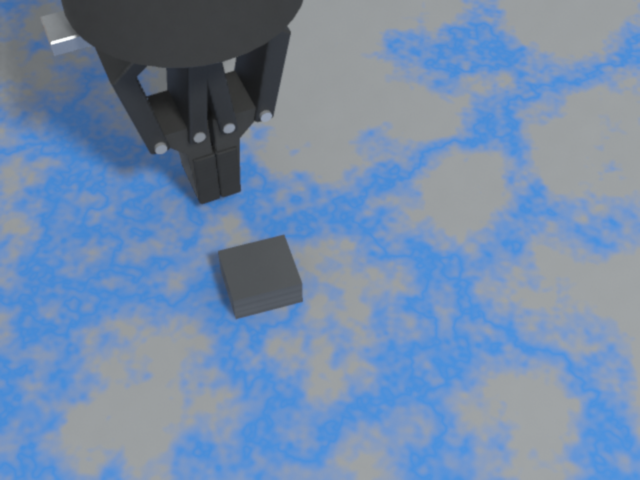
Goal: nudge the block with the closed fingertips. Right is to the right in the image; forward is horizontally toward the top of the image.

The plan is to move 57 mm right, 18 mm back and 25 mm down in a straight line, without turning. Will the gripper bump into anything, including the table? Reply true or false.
true
